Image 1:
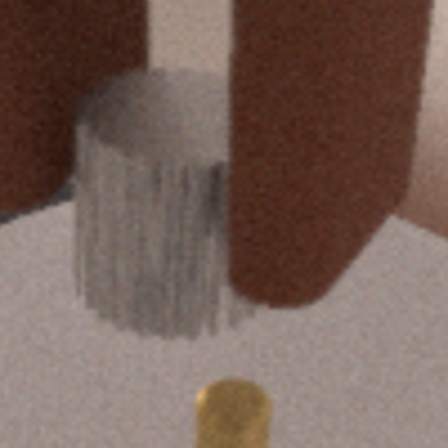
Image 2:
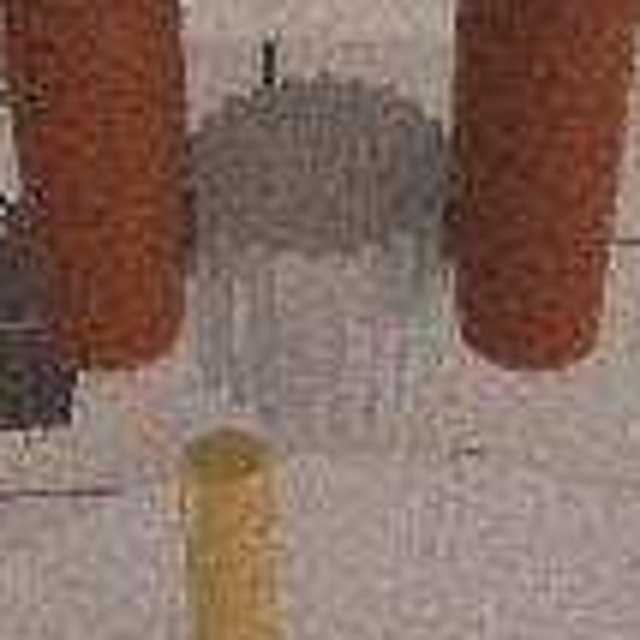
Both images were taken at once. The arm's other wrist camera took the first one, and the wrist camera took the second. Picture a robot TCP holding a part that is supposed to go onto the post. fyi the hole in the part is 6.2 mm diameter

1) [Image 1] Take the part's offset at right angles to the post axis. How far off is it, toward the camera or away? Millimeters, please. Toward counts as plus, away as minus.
-3.2 mm
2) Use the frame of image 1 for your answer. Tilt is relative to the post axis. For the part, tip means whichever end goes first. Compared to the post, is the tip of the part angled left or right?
Left.
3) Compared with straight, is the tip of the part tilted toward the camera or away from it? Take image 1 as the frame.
The tip is tilted 7° toward the camera.
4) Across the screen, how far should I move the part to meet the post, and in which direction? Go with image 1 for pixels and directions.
4.7 mm to the right
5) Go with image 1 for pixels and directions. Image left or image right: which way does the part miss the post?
Image left
